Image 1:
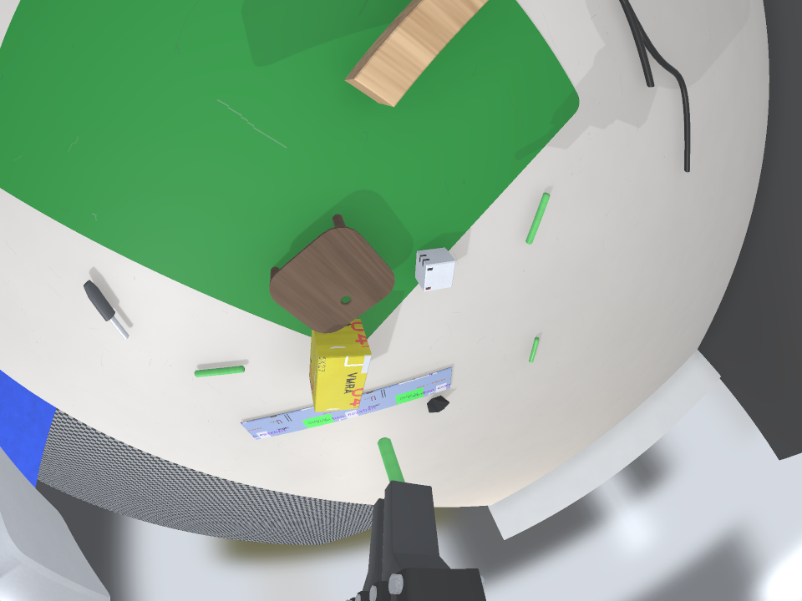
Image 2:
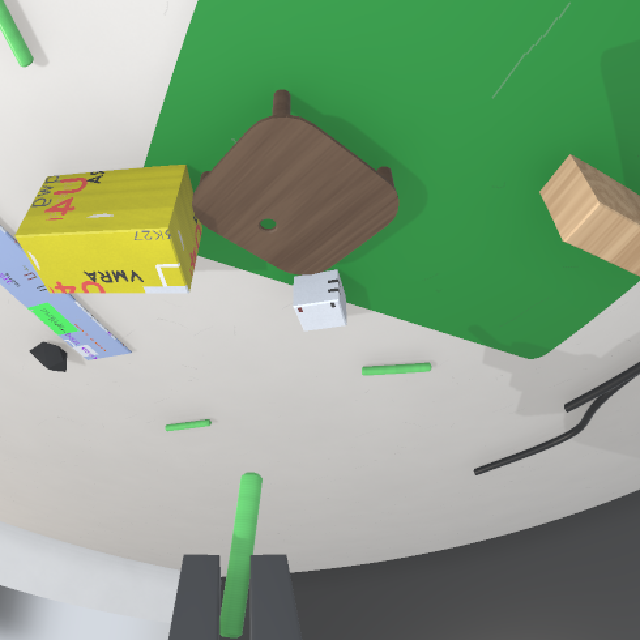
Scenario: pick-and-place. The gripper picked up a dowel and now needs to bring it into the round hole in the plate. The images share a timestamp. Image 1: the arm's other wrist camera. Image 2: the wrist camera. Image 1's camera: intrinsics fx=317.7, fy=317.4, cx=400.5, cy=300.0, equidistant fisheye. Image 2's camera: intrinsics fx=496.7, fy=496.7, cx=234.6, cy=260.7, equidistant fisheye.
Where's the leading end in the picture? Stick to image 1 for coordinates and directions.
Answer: (383, 439)

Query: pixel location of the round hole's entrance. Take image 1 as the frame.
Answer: (346, 300)

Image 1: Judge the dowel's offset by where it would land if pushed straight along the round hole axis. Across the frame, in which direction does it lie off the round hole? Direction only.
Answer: left

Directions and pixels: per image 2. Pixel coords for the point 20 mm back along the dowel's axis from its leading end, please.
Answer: (240, 563)

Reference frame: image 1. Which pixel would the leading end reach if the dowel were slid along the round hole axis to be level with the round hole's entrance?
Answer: (342, 298)

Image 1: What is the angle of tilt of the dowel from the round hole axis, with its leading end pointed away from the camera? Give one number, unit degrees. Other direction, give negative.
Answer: -2

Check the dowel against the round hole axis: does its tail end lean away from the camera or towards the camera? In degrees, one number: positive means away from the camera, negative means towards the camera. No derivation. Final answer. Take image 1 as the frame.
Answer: +2

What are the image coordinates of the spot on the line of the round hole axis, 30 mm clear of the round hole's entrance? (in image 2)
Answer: (262, 302)

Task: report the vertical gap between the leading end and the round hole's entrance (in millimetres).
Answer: 79

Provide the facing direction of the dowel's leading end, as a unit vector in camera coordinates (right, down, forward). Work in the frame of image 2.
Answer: [0.13, -0.74, 0.65]

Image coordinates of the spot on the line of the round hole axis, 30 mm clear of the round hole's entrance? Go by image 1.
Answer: (358, 342)

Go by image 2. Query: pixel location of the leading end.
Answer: (252, 474)

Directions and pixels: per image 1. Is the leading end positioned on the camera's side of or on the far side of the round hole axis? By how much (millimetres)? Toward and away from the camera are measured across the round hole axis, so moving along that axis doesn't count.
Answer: 2 mm to the camera's side

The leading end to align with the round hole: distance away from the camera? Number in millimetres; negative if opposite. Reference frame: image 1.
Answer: +2

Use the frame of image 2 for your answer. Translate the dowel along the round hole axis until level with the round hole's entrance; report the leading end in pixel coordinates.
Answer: (272, 220)

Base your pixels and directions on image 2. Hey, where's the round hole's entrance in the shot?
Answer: (268, 226)

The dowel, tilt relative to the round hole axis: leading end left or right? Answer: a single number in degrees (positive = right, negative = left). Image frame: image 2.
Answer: +2

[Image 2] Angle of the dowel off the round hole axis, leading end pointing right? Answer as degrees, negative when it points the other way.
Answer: +2
